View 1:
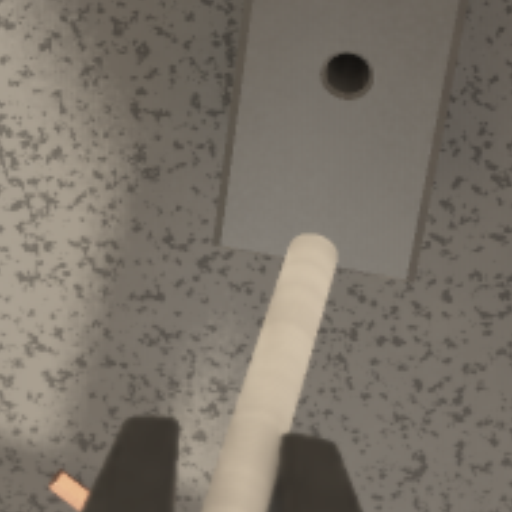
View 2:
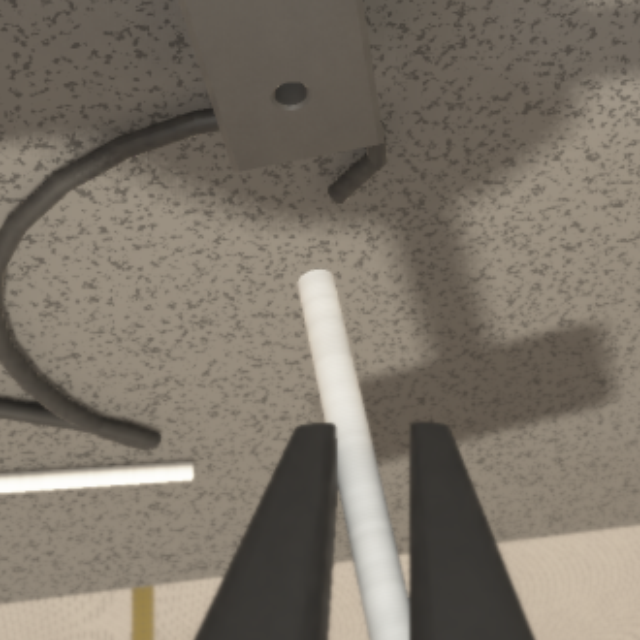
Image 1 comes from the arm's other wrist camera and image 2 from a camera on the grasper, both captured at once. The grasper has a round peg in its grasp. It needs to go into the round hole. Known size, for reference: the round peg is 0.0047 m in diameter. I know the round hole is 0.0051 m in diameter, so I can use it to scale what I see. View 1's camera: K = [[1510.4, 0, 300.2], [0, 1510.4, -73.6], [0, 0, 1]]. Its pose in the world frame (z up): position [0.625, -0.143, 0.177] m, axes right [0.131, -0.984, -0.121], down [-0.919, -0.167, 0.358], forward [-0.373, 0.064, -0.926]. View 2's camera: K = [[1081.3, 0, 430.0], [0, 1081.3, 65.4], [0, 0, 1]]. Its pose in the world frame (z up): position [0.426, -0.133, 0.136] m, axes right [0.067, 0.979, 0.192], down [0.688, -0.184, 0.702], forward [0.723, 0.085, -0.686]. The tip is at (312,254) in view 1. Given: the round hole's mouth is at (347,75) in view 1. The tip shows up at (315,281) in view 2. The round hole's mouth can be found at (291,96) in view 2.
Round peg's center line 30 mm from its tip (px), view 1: (239,492)
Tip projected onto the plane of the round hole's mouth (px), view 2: (288,90)
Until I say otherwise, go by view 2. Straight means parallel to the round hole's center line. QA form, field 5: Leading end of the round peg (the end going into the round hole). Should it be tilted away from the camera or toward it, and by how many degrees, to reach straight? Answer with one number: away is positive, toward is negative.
-4.0°
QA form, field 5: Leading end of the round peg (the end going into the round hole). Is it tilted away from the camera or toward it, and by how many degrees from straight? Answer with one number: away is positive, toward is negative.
4.0°
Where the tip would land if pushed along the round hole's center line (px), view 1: (347,87)
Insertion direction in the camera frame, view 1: [0.12, -0.36, 0.93]
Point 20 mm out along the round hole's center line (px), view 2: (306,200)
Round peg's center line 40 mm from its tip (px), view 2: (383,590)
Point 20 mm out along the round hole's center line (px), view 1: (329,163)
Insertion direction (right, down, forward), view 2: [-0.19, -0.70, 0.69]
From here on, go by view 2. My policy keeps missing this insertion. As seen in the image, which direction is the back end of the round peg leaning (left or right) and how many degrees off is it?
Right, 3.4 degrees
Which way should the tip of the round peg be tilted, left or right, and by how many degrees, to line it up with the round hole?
Right, 3.4 degrees
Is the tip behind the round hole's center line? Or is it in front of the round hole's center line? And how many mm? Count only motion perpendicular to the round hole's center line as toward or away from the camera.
In front, 1.5 mm
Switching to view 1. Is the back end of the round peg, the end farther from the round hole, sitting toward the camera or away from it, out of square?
Away from it
